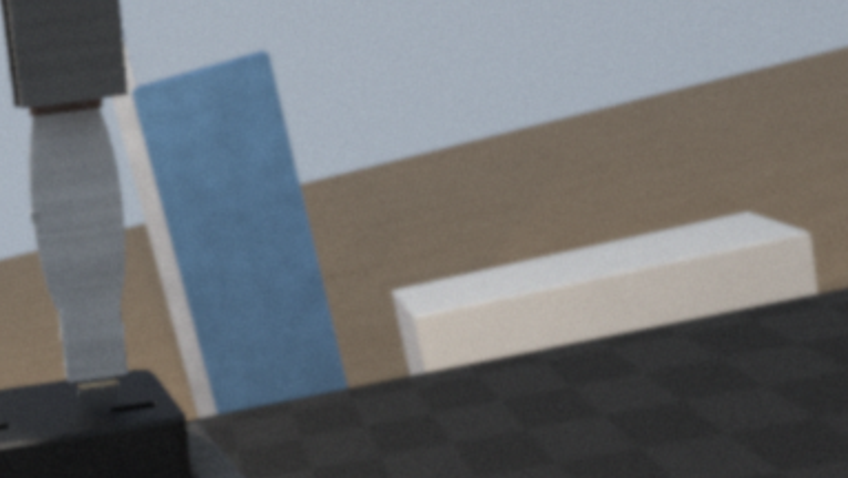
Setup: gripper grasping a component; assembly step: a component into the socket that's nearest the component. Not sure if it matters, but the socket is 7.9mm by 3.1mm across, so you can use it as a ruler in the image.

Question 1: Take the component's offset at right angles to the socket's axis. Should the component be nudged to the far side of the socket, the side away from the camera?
No

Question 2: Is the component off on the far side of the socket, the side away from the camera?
Yes

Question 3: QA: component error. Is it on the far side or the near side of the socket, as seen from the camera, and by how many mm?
Far side, 2 mm

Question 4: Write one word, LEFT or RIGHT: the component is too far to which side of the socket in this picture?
LEFT
